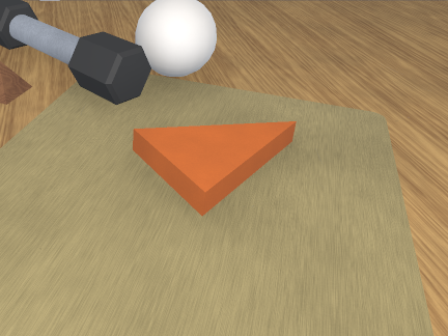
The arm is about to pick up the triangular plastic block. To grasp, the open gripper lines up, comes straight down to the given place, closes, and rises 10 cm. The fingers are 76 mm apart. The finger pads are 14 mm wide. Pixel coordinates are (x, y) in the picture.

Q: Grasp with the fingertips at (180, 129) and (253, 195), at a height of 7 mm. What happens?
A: It's held firmly, and lifts cleanly.
